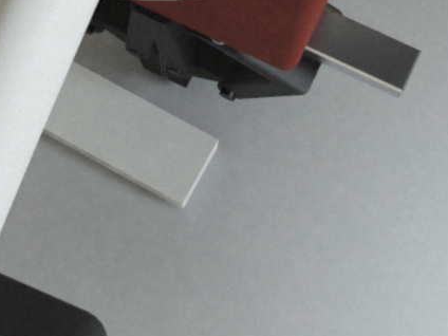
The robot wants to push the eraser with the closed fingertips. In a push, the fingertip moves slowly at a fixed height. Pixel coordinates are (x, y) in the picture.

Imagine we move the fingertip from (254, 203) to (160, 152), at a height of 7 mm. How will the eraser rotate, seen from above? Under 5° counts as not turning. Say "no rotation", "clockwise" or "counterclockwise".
no rotation
